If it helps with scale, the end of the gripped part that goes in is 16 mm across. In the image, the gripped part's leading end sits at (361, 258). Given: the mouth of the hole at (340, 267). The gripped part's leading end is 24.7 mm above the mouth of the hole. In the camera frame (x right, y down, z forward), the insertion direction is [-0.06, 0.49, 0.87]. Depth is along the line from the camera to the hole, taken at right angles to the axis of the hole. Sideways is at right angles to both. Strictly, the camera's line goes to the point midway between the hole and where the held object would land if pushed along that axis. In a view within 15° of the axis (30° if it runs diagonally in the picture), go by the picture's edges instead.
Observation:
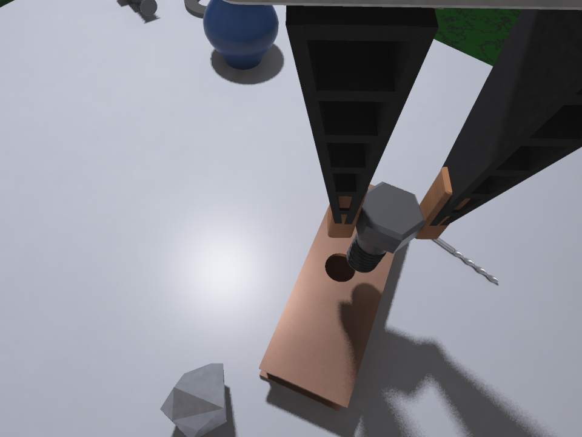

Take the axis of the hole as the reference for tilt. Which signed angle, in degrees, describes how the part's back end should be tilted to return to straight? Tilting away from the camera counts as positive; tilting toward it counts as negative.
-5.7°

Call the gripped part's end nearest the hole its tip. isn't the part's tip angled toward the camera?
yes

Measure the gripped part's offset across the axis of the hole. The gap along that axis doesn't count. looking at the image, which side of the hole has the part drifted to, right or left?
right

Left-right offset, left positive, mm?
-7.8 mm
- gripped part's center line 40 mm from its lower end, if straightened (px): (383, 218)
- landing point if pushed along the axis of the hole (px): (351, 277)
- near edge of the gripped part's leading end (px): (356, 270)
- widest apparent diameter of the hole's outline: 31 px
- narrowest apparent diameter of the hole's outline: 28 px
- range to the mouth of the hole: 21.7 cm
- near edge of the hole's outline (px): (334, 280)

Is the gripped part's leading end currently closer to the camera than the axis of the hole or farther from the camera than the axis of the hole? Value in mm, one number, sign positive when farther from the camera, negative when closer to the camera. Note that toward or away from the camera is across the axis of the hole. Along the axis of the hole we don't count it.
-2.3

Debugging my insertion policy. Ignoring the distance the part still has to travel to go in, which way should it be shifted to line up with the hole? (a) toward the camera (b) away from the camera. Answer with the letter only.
b
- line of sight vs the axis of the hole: 24.8°

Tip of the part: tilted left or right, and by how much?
Left by 2.1°

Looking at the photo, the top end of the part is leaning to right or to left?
right
